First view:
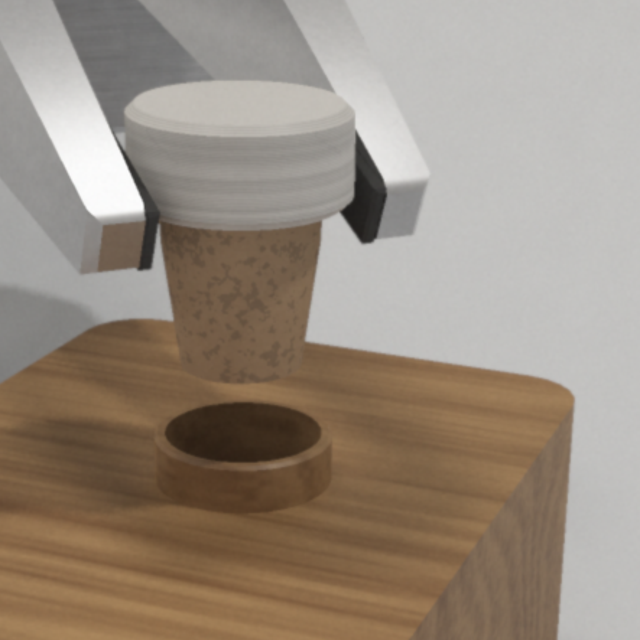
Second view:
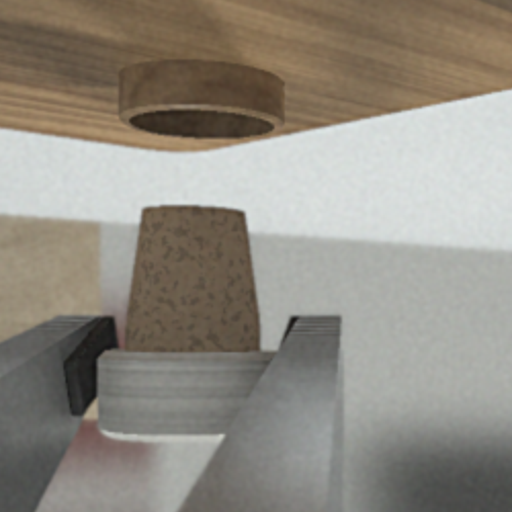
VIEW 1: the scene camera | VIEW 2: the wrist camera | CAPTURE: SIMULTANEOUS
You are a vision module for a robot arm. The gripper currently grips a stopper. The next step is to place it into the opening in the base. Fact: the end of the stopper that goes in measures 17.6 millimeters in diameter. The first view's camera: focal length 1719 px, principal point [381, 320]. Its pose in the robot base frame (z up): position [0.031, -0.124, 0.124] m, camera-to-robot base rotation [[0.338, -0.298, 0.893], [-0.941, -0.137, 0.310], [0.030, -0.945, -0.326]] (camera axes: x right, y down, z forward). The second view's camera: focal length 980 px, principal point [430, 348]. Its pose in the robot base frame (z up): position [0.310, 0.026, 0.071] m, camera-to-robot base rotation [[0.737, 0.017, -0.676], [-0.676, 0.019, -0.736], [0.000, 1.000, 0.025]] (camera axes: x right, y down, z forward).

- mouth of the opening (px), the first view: [243, 431]
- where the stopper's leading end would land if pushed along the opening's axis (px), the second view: [193, 131]
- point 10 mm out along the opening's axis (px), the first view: [243, 351]
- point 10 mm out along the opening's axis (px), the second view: [203, 202]
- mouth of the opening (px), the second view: [202, 125]
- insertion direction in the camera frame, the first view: [-0.03, 0.94, 0.33]
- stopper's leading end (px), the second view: [194, 210]
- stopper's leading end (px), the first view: [241, 362]
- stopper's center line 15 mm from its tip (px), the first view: [240, 234]
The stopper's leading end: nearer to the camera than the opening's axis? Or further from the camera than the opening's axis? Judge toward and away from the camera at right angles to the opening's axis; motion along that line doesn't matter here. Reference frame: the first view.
nearer
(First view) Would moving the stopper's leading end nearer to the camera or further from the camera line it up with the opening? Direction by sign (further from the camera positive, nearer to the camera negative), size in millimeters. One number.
5.0
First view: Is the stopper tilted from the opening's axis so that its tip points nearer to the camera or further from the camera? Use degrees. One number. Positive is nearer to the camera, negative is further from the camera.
0
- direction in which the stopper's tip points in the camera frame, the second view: [0.01, -1.00, -0.03]
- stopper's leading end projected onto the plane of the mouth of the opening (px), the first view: [241, 448]
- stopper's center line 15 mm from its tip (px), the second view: [194, 322]
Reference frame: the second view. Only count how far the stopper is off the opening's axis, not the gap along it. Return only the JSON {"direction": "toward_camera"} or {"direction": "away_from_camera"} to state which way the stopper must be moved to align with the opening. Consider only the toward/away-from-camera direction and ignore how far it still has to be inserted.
{"direction": "toward_camera"}
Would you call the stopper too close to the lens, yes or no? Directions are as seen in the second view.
No
